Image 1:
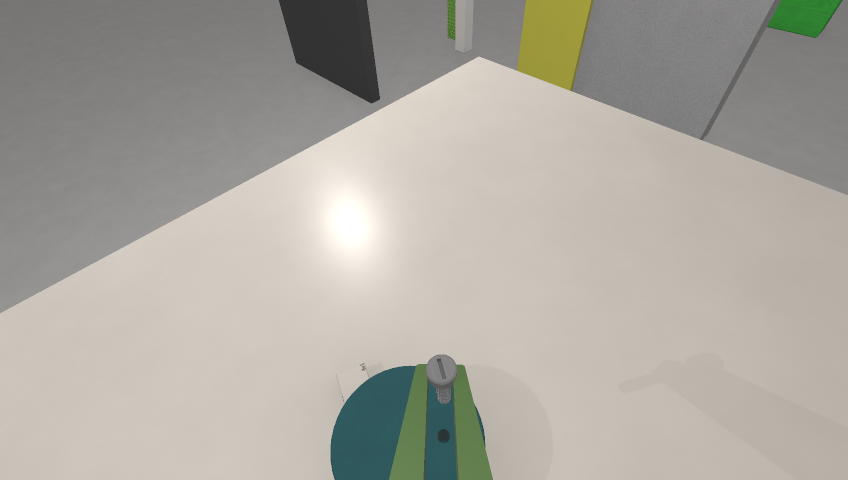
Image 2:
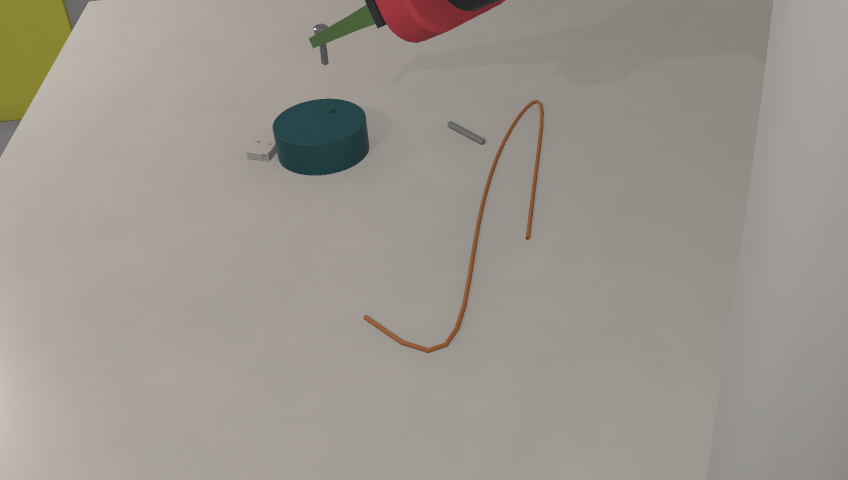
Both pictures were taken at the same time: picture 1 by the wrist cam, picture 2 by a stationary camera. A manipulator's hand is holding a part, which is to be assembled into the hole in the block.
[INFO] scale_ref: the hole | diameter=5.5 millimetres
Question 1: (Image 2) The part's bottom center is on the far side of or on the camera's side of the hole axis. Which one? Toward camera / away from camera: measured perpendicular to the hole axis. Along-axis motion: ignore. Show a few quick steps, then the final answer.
Image 2: bottom at (325, 63), hole at (333, 111)
Image 1: bottom at (444, 396), hole at (443, 436)
Let g be the gap along the axis, d the offset away from image 2's camera, and s the offset to the right in image 2
s ≈ -1.3 mm
In image 2 it looks 32.5 mm out along the axis: 0.88 g + 0.47 d = 32.5
In image 1 it looks 0.7 mm across the axis (right is positive): 0.65 d + 0.76 s = 0.7
Solving: g = 35.5 mm, d = 2.6 mm
So: far side
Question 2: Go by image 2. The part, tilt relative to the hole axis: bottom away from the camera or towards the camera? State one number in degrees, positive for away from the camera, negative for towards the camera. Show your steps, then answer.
Bottom at (325, 63)
20 mm back along its center line: (321, 36)
If it were straight, that would be at (321, 36)
The difference has a component of 0.8 px towards the camera
At about 0.62 px/mm, that's 0.8 / 0.62 = 1.3 mm
Its back end leans asin(1.3 / 20) = 4° that way, so its bottom points away from the camera
So: 4
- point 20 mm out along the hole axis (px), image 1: (443, 419)
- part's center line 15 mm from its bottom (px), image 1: (442, 382)
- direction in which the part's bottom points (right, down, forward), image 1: [0.07, 0.61, 0.79]
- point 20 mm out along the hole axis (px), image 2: (330, 85)
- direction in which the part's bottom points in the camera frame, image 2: [0.04, 0.77, 0.64]
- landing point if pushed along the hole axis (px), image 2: (331, 109)
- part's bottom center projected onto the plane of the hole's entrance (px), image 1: (444, 428)
